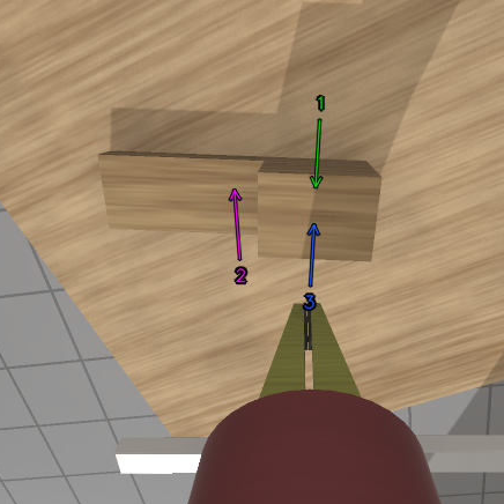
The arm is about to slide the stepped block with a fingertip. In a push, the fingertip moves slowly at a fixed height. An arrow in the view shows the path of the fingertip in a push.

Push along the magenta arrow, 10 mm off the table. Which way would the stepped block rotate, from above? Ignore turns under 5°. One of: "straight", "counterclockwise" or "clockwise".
clockwise
